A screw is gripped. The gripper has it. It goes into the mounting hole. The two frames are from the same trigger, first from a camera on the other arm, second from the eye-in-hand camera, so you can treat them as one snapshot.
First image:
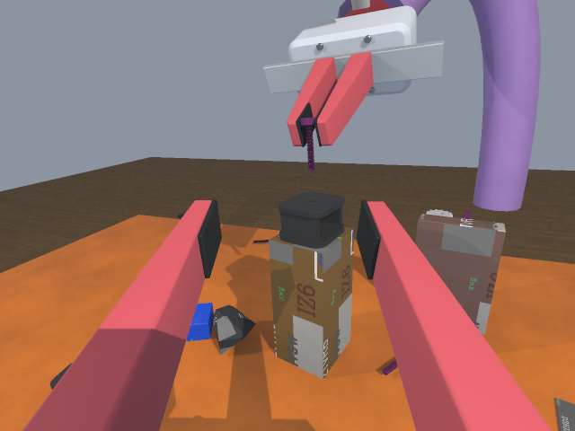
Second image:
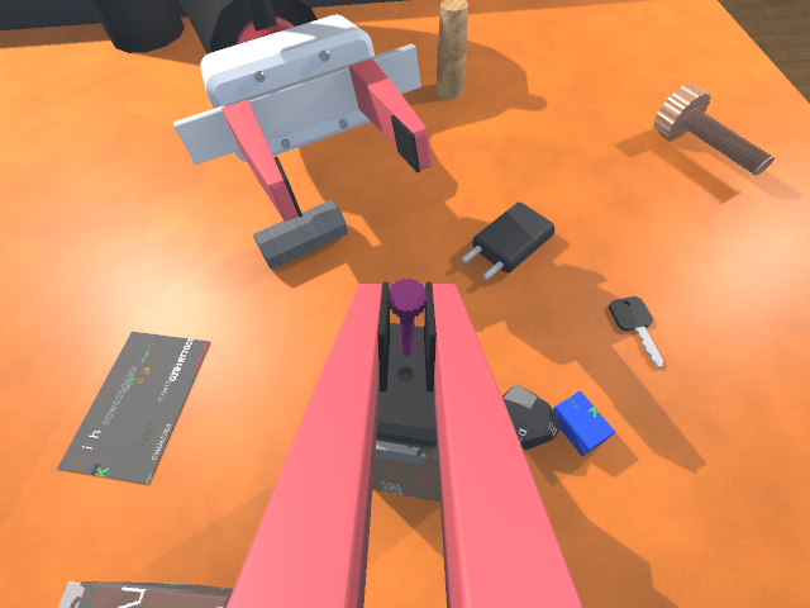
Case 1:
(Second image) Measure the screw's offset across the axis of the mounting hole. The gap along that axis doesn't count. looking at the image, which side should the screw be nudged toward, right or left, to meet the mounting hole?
left
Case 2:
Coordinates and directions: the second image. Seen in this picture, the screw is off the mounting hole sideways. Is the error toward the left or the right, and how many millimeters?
Toward the right, 1.1 mm
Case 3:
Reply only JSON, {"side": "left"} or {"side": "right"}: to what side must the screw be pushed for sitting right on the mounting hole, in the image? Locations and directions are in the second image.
{"side": "left"}
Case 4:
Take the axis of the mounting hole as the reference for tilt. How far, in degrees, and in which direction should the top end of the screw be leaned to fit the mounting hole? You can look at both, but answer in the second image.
2° to the left
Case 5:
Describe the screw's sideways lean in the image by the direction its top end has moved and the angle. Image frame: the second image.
Right, 2°
